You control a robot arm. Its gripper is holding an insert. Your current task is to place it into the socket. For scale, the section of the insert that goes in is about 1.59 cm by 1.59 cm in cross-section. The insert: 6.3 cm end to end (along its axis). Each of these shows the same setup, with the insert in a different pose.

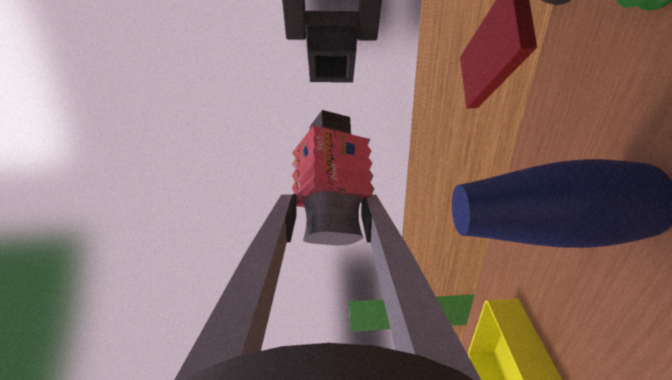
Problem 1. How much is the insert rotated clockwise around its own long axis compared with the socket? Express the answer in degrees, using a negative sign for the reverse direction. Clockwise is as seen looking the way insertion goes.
25
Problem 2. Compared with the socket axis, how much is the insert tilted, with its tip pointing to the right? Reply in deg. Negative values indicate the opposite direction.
-2
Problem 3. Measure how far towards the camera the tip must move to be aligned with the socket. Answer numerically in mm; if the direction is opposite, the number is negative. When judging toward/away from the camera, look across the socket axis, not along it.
5.2
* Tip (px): (329, 120)

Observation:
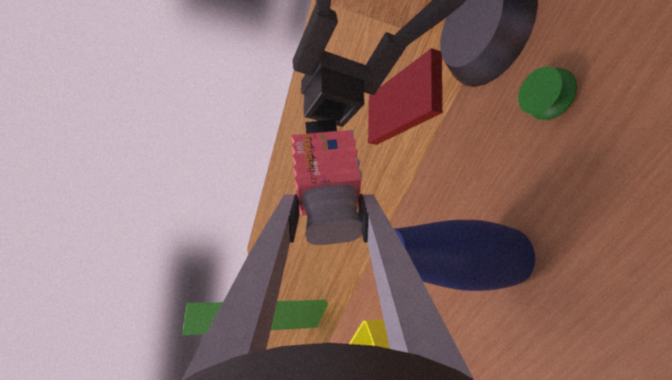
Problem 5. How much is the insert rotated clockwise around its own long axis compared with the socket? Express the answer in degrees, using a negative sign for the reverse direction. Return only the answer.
-25
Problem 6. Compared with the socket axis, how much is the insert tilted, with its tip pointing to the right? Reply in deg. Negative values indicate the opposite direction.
-6
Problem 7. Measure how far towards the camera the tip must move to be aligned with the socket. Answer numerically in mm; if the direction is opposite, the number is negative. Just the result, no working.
5.0
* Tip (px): (320, 130)

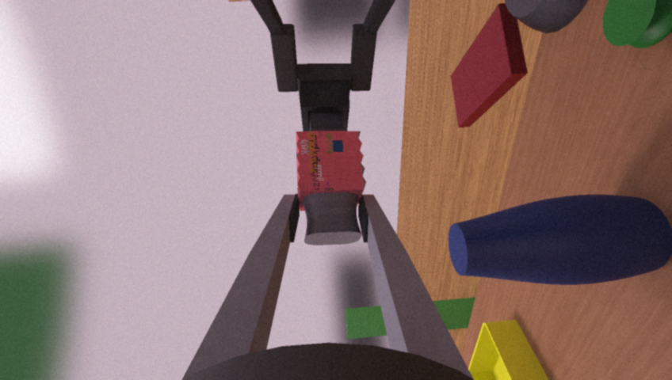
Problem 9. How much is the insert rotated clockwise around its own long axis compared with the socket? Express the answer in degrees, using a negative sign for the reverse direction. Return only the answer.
4
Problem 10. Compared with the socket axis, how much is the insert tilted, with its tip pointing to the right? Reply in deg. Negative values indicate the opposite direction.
-2
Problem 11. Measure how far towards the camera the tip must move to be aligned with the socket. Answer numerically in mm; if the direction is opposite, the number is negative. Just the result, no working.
-2.3
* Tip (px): (325, 121)

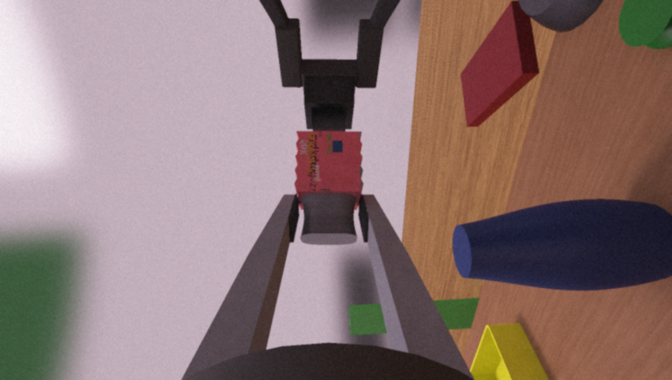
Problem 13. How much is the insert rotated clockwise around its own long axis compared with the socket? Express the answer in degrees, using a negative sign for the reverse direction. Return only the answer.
0
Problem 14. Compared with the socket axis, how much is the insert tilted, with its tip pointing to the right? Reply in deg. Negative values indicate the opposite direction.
0
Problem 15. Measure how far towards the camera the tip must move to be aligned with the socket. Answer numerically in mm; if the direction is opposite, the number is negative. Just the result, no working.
0.0
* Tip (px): (329, 120)

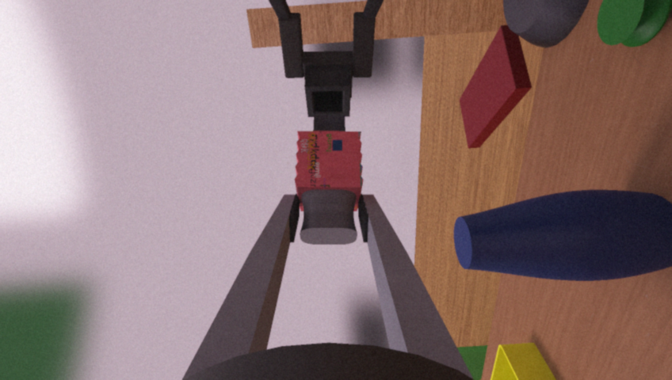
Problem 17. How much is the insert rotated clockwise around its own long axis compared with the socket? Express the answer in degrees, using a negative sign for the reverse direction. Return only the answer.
2
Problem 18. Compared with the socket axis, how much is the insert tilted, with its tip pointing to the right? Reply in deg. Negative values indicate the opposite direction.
0
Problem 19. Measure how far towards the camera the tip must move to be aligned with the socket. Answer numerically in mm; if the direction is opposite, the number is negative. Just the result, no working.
-2.8
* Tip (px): (329, 124)

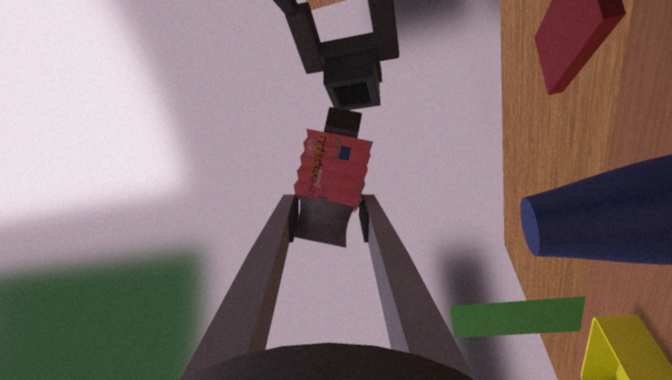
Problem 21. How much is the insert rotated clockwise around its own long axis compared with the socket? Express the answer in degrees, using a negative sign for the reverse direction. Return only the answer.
15
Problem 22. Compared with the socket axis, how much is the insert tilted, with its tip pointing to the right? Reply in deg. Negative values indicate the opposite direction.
12
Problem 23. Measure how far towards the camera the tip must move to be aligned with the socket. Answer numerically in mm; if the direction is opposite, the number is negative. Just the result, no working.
-2.3
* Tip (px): (345, 115)

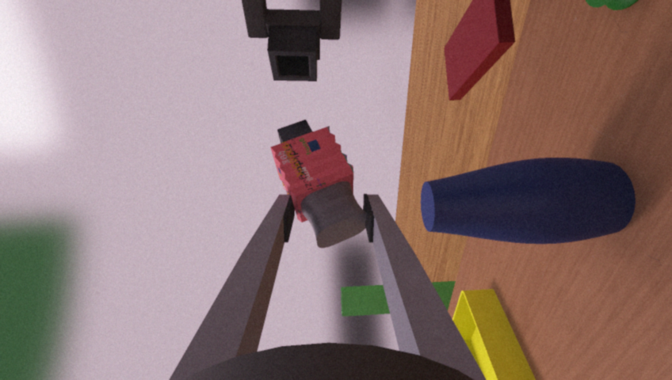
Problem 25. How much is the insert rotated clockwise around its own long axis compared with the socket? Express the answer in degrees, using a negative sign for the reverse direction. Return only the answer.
-1
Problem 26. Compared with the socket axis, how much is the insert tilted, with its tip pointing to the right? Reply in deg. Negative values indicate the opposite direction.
-22
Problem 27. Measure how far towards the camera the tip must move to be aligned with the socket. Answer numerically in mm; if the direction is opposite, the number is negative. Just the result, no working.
10.4
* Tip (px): (293, 133)
